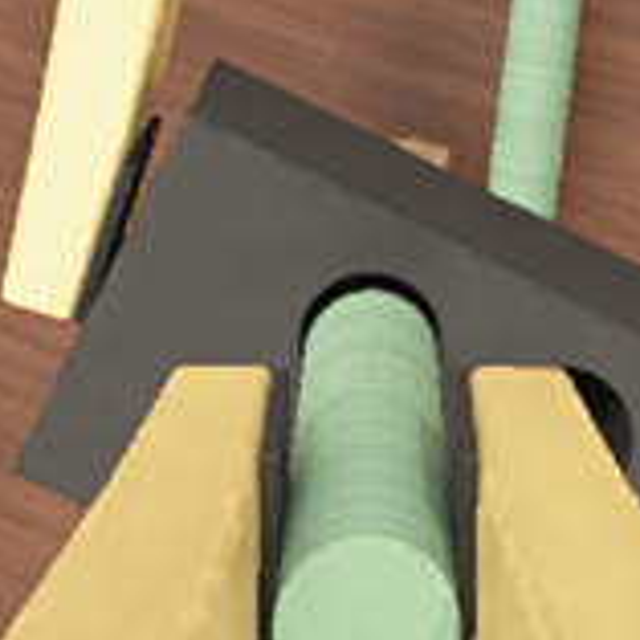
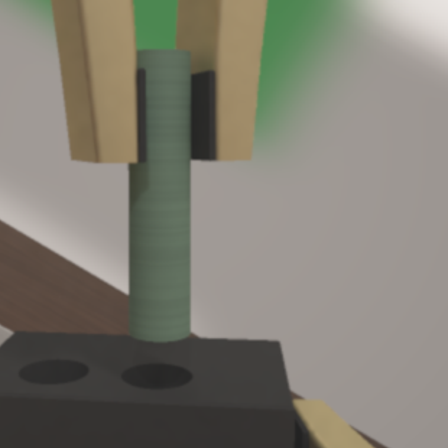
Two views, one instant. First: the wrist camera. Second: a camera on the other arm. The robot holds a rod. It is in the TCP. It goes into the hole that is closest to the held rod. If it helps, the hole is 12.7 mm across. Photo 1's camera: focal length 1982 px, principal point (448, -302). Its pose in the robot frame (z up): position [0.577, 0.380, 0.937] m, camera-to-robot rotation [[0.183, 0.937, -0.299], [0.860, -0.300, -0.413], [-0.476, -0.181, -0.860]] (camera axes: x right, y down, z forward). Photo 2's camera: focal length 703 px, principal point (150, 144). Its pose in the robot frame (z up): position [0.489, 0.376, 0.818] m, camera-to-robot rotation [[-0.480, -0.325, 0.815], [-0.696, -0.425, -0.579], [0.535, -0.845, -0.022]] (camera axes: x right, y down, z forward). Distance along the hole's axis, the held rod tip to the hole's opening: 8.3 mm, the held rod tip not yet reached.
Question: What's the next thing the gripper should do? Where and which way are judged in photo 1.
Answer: Shift the rod 1.6 mm away from the viewer. Then guide it straight in.
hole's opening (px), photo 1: (369, 344)
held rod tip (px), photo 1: (370, 357)
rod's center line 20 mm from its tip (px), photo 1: (369, 446)
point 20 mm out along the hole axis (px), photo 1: (368, 428)
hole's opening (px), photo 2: (156, 375)
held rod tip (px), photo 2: (159, 331)
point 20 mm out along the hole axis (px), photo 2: (156, 263)
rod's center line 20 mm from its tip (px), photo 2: (159, 217)
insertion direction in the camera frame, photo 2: [0.00, 1.00, 0.03]
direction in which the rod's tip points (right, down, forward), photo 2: [0.00, 1.00, 0.03]
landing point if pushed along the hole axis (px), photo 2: (159, 379)
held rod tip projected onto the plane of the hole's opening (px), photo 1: (371, 326)
